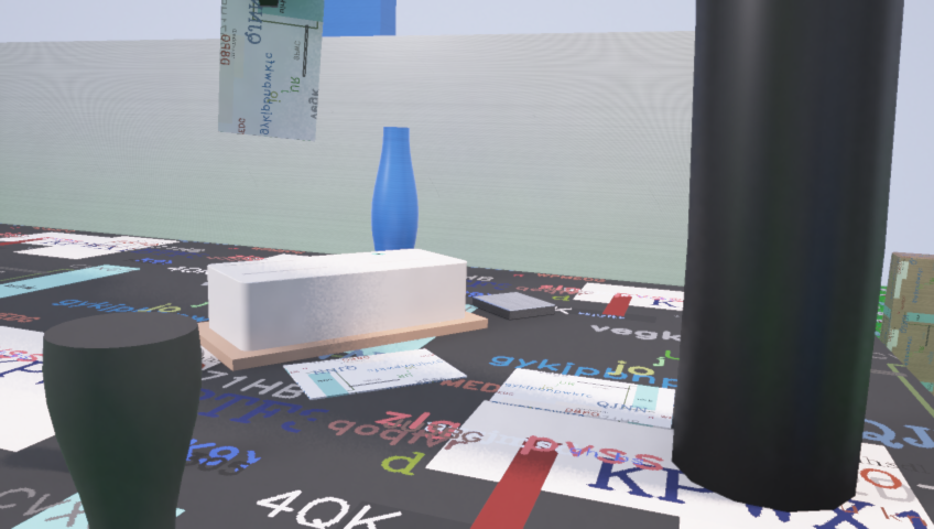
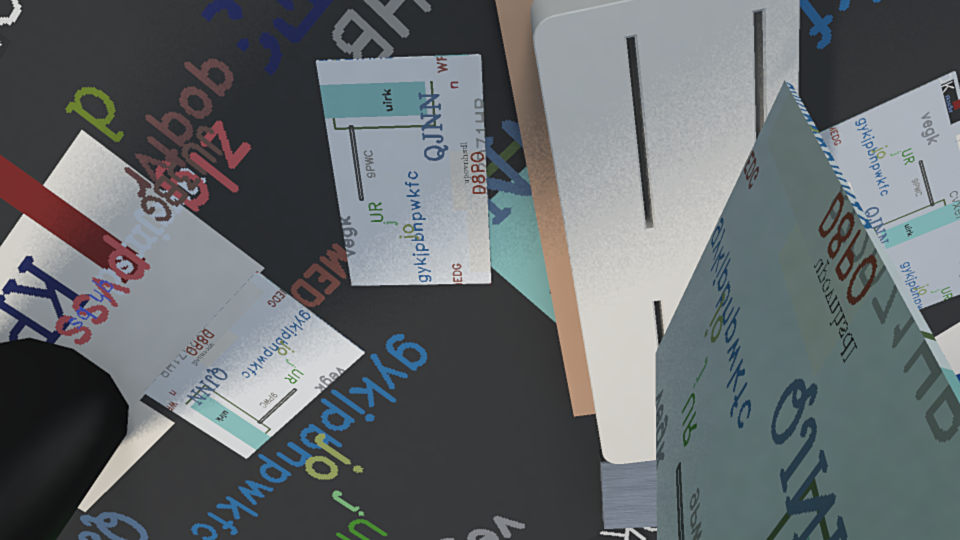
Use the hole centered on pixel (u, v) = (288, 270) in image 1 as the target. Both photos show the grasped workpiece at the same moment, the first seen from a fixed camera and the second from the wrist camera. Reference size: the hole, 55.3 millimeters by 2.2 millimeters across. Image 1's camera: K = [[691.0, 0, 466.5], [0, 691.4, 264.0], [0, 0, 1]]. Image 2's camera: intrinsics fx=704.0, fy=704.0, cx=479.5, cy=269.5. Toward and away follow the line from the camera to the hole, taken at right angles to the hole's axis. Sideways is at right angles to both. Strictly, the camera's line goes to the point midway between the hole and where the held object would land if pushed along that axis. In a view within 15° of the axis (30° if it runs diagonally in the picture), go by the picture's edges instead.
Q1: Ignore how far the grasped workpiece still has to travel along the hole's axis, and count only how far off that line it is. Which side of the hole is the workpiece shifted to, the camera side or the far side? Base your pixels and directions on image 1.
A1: The camera side, 3 mm.

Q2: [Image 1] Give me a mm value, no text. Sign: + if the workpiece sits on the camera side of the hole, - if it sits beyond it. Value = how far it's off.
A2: 3

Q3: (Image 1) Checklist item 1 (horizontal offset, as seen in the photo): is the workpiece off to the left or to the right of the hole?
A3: Left

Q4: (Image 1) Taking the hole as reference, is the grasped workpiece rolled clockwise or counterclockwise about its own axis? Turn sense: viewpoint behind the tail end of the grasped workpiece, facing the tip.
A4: clockwise

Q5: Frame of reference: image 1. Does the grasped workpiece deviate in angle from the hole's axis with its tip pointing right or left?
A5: left

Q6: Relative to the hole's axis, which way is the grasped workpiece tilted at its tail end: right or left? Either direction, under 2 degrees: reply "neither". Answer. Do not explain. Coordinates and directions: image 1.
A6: right

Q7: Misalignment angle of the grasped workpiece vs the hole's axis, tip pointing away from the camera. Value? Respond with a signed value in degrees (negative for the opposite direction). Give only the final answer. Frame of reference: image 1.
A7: 9

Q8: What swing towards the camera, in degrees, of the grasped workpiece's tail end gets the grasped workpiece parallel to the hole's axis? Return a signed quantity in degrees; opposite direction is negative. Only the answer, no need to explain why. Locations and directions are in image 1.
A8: -9

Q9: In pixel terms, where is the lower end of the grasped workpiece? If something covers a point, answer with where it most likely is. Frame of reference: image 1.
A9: (267, 136)

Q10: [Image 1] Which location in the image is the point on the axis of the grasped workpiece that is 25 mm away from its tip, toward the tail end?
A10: (269, 92)

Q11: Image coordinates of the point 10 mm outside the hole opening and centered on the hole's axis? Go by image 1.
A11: (288, 254)

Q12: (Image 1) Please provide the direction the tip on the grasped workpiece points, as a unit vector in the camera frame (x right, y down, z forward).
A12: [-0.13, 0.95, 0.30]

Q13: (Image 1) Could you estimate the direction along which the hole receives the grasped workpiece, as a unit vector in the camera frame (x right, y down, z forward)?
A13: [-0.03, 0.98, 0.17]

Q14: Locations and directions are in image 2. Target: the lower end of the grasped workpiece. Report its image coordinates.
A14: (714, 234)

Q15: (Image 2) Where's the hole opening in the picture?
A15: (641, 140)

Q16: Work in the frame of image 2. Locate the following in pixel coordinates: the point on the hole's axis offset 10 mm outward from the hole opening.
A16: (647, 153)

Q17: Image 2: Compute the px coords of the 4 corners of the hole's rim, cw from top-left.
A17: (626, 39), (635, 37), (653, 227), (646, 229)

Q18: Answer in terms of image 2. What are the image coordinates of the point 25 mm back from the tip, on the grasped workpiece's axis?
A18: (727, 320)

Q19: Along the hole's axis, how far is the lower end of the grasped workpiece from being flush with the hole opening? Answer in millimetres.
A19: 79 mm

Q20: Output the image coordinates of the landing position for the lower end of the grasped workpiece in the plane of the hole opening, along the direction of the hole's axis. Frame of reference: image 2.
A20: (641, 98)

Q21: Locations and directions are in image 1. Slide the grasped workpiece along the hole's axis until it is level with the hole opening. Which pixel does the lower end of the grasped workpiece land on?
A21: (269, 271)

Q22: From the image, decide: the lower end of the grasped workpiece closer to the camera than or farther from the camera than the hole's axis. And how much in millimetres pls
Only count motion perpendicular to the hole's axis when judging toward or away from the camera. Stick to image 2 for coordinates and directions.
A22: 11 mm closer
